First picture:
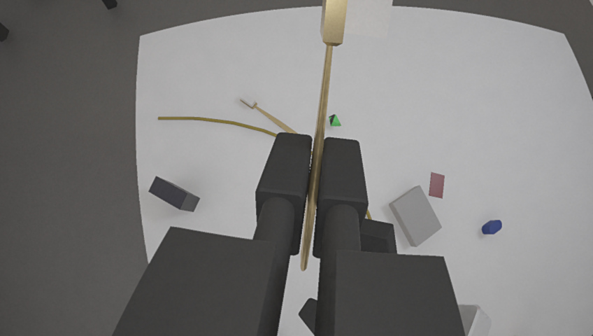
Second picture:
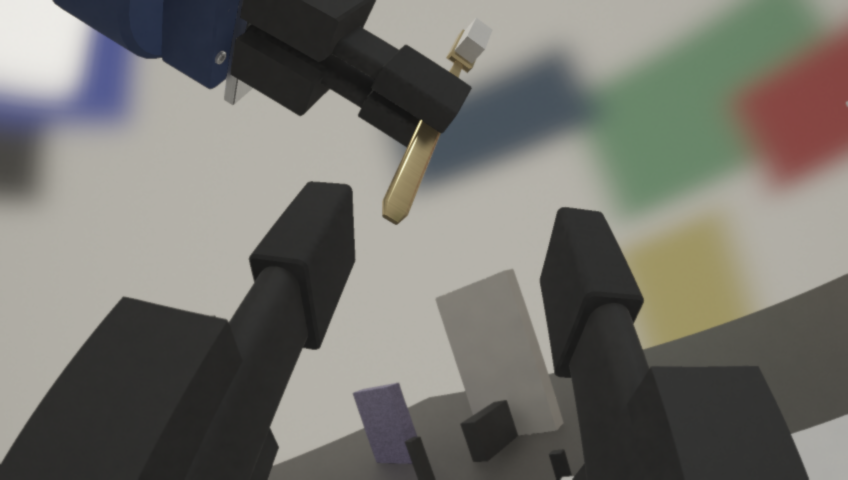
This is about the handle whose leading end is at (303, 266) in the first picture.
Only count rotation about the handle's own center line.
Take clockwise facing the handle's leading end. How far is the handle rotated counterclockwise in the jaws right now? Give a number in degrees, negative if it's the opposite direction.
-5

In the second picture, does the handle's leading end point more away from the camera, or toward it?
toward

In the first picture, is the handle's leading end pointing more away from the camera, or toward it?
away

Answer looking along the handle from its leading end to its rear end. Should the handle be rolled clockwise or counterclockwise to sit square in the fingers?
counterclockwise
